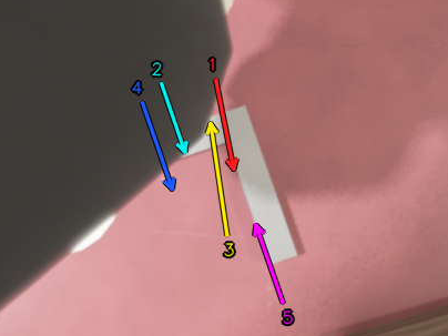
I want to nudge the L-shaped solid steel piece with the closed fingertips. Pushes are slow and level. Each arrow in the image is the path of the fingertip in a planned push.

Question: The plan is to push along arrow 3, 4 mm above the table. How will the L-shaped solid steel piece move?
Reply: It slides, and turns clockwise by about 10° (seen from above).
